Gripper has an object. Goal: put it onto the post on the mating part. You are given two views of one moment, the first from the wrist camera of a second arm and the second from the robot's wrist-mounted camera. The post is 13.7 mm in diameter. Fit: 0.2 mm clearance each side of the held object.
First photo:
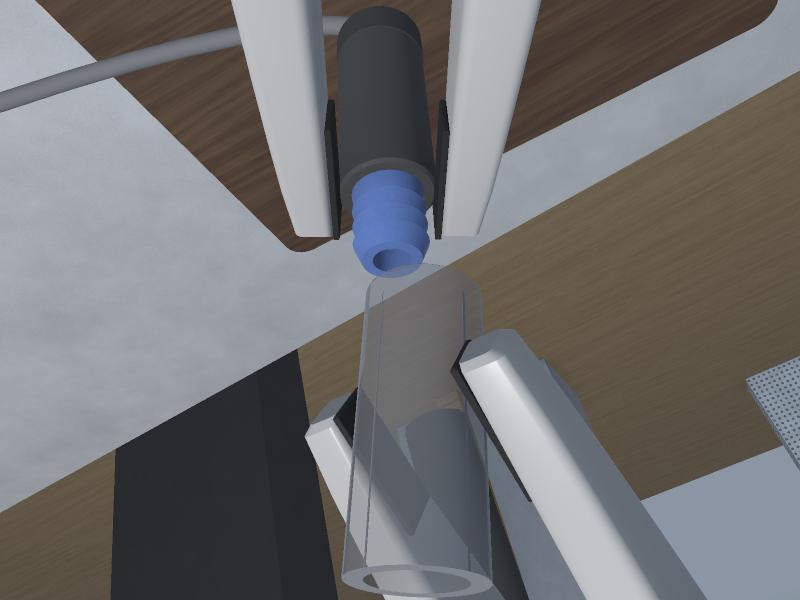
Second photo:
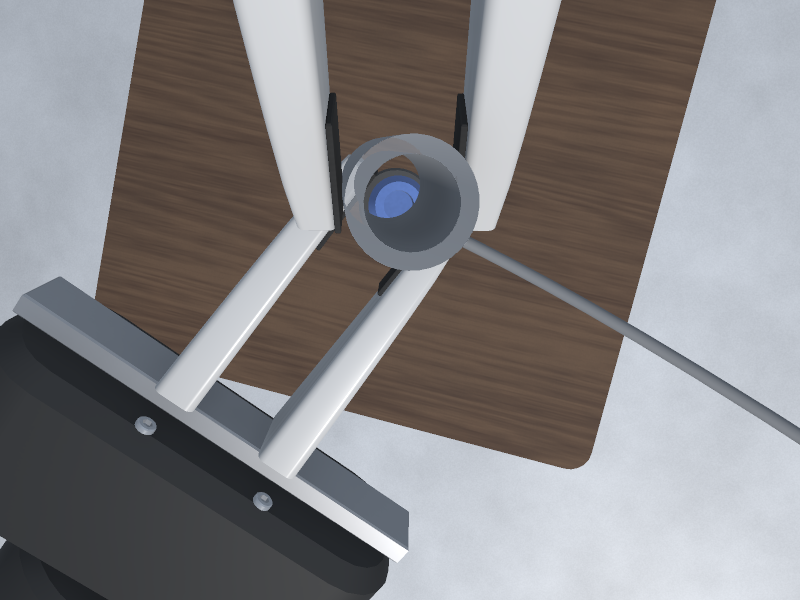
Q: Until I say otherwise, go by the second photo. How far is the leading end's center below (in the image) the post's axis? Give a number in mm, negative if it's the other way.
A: -4.4

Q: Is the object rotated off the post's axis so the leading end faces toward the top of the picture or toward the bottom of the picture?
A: up
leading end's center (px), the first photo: (423, 298)
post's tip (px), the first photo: (392, 260)
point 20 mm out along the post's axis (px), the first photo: (398, 363)
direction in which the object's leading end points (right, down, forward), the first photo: [0.04, -0.82, 0.57]
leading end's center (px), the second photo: (387, 184)
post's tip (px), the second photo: (398, 205)
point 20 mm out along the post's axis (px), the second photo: (404, 205)
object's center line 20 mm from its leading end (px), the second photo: (395, 191)
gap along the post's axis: 6.9 mm
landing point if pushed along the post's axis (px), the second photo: (386, 185)
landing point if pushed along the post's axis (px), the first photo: (420, 265)

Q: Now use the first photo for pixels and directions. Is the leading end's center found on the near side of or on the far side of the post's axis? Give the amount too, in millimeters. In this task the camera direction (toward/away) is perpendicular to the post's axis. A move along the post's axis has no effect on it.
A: 2.1 mm to the far side
